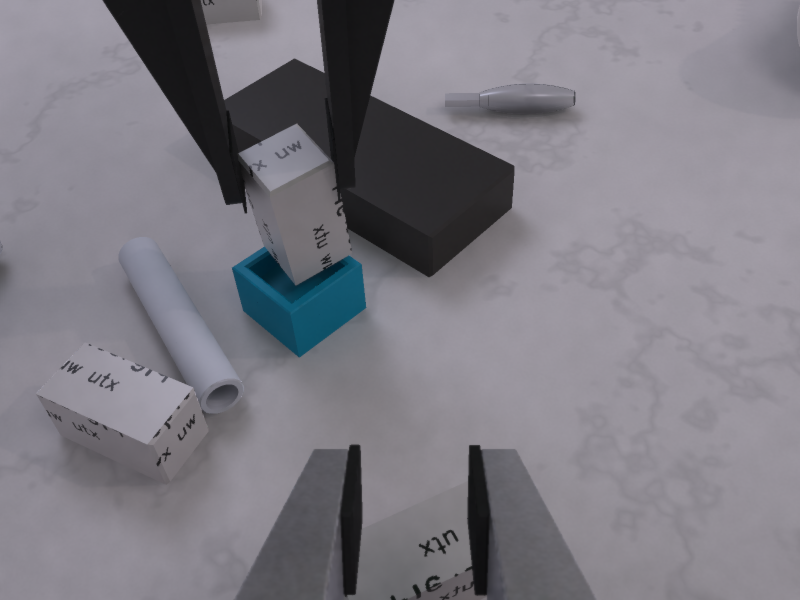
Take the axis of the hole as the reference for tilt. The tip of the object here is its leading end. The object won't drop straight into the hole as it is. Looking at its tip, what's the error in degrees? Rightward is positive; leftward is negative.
+3°
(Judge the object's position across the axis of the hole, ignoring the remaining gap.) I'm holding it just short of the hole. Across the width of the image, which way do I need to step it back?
To the left.
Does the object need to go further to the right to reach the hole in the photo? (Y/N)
N
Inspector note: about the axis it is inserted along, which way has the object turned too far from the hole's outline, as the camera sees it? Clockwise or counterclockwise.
clockwise
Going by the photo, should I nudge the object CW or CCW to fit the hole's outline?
Nudge it 11° CCW.
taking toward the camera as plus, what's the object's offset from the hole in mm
-3 mm
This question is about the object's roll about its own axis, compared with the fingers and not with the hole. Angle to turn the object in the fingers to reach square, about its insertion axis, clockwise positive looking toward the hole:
+25°
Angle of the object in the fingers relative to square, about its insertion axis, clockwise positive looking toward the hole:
-25°
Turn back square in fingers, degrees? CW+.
+25°
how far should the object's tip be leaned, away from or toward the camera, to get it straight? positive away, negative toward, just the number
-6°
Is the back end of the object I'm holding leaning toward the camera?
Yes.
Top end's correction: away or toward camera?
away
